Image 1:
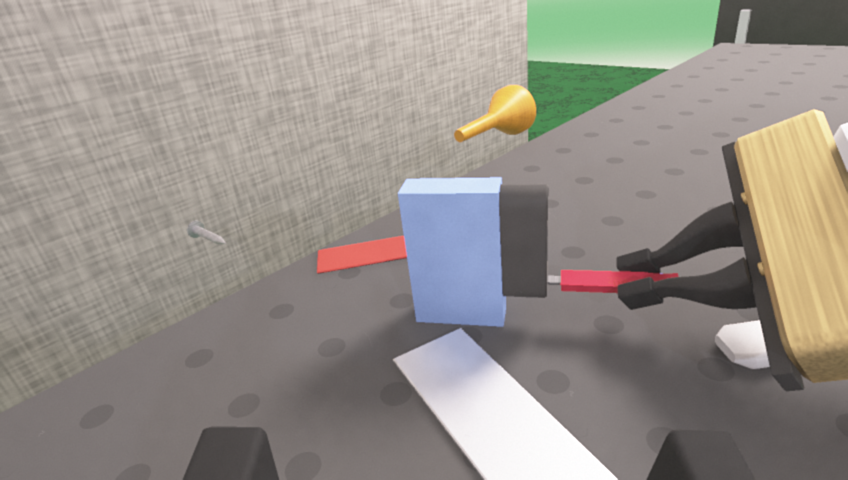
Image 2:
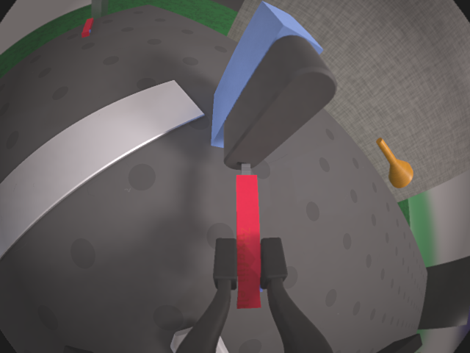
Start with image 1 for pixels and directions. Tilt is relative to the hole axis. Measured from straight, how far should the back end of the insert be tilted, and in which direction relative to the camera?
2°, away from the camera
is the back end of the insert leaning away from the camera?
no
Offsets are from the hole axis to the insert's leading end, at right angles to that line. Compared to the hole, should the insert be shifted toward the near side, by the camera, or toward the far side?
Toward the near side, 1.7 mm.
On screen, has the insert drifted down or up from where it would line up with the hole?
Up
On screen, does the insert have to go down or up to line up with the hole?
Down
